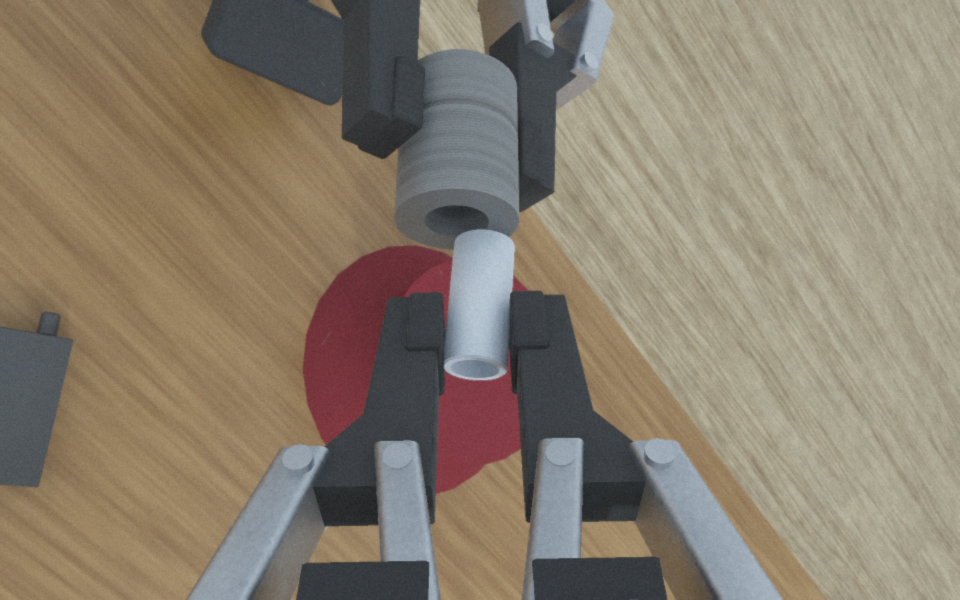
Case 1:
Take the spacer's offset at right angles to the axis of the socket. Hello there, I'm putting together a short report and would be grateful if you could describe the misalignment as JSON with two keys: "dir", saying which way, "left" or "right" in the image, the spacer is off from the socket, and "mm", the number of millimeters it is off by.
{"dir": "right", "mm": 5.6}
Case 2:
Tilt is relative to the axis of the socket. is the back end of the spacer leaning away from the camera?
no
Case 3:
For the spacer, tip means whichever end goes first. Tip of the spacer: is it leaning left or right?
Right.
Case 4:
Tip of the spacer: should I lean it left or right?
Left.
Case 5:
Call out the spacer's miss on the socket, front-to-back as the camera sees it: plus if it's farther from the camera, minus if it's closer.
+8.7 mm
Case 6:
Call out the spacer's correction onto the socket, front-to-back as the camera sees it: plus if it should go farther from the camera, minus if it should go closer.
-8.7 mm
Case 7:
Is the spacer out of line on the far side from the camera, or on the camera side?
On the far side from the camera, 8.7 mm.
